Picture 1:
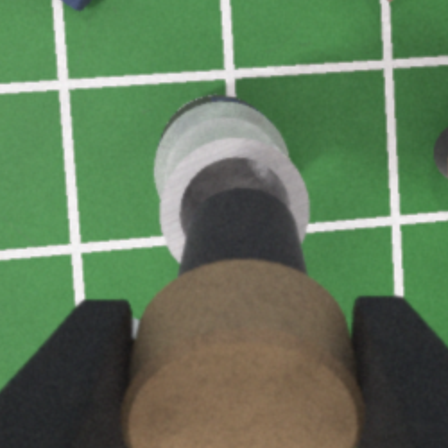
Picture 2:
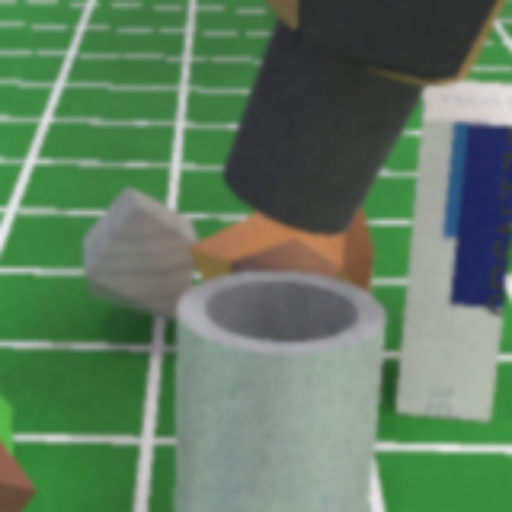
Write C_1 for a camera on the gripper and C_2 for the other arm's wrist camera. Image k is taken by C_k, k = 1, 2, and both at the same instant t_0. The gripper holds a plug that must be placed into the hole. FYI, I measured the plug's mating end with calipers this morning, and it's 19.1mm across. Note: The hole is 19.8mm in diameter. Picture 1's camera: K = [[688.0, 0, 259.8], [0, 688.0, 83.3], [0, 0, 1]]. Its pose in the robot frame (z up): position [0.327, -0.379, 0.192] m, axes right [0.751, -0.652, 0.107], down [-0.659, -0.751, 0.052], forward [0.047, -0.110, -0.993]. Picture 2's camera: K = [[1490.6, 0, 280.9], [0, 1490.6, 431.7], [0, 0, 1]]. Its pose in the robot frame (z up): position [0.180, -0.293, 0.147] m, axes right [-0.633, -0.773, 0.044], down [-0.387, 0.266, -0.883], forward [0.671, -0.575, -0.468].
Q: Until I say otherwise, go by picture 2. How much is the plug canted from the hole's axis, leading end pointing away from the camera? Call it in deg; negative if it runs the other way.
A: 5
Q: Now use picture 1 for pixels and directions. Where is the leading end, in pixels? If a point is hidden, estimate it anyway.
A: [242, 235]
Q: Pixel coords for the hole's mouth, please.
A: [235, 212]
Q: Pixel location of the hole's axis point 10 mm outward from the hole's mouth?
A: [239, 227]
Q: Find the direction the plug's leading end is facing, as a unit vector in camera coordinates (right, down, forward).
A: [-0.03, -0.39, 0.92]
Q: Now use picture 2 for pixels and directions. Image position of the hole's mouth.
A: [281, 310]
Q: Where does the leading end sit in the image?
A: [287, 197]
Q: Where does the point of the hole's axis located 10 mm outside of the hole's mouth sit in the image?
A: [285, 236]
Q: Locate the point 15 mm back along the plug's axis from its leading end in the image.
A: [335, 88]
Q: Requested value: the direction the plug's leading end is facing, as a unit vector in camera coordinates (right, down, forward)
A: [-0.38, 0.77, 0.51]
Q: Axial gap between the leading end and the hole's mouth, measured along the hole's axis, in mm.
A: 15.1 mm
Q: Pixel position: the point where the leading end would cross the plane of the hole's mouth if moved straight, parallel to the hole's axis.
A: [281, 310]
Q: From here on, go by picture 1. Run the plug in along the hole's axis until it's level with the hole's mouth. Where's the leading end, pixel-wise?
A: [235, 212]
